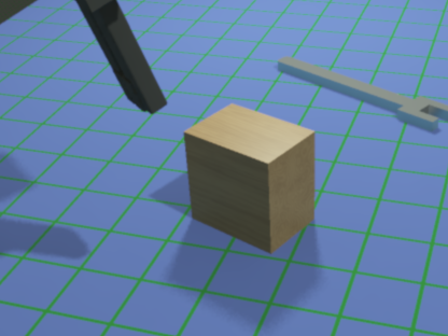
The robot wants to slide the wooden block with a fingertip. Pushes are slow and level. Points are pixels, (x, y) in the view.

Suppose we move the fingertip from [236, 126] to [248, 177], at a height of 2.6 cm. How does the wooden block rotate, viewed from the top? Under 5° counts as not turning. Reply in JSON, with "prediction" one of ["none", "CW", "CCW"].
{"prediction": "CCW"}
